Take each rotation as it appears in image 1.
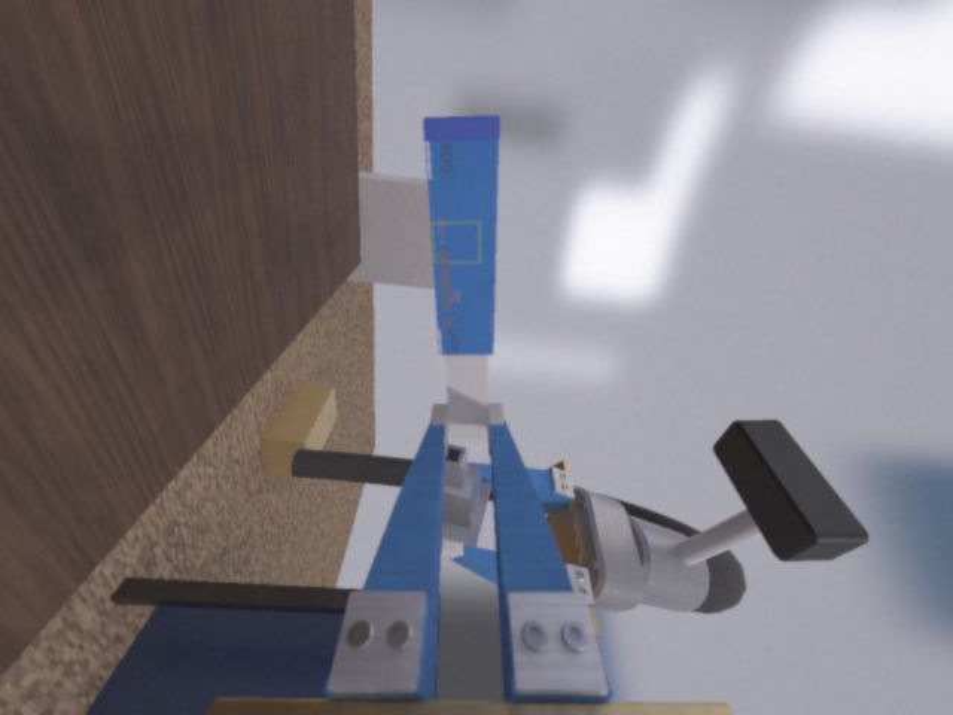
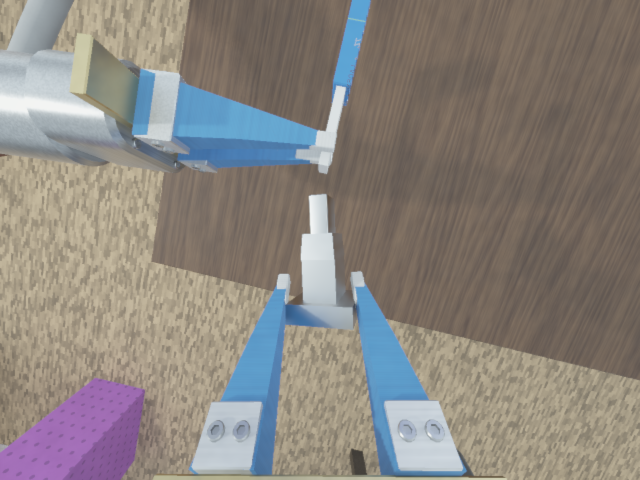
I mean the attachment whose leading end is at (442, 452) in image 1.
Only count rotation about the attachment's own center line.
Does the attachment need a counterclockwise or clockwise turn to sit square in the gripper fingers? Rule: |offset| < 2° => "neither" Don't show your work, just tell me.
counterclockwise
